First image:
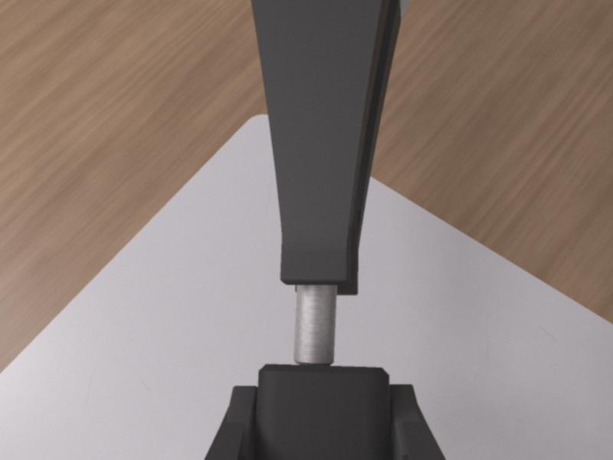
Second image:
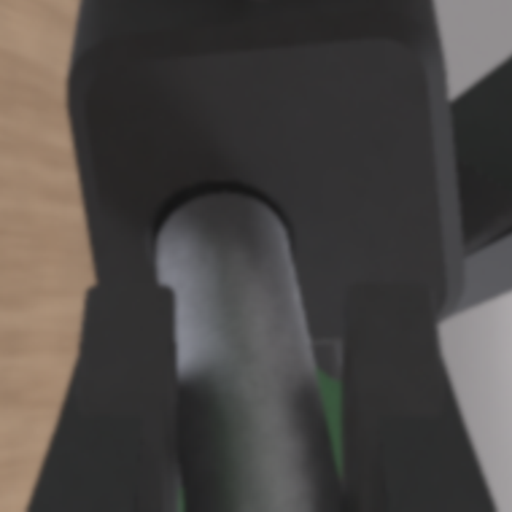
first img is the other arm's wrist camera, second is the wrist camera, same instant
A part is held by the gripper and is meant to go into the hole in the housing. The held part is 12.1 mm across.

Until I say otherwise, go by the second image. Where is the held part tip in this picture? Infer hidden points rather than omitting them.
(220,246)
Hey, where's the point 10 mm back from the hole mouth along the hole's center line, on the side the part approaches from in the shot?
(218,310)
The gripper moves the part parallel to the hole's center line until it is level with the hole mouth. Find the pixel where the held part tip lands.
(221,241)
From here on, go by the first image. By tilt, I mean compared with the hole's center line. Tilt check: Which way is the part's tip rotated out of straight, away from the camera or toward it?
The tip is rotated 6.4° away from the camera.
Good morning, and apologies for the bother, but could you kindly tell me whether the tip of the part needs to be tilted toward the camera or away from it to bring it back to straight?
Toward
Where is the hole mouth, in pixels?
(312,366)
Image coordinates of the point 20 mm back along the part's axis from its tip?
(316,296)
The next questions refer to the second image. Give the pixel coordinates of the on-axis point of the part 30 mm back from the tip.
(256,461)
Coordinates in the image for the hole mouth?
(220,243)
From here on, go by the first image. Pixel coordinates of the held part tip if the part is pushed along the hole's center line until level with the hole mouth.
(313,366)
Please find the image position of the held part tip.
(313,364)
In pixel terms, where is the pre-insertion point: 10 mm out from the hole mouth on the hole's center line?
(313,332)
